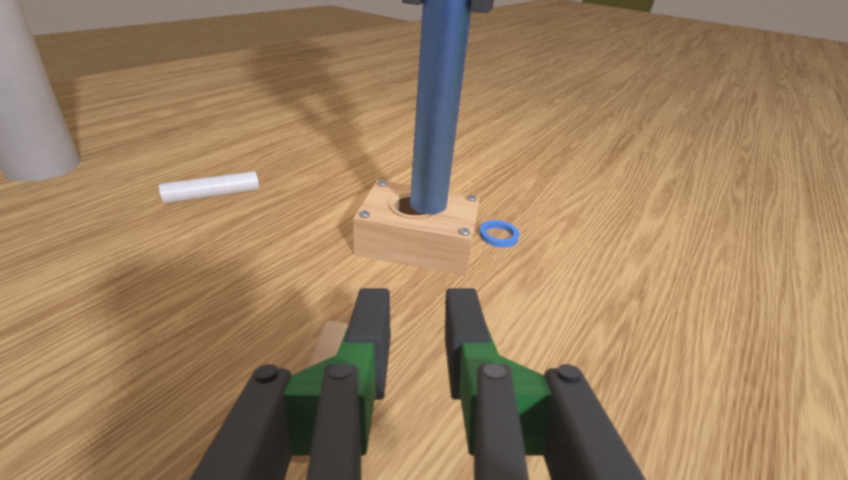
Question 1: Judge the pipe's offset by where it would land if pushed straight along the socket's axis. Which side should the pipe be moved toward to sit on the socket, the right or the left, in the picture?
left

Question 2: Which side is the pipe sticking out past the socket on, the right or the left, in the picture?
right

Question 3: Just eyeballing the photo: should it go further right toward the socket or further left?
It should go further left.

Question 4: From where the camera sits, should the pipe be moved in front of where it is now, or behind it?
behind

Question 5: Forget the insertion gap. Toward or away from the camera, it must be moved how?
Away from the camera
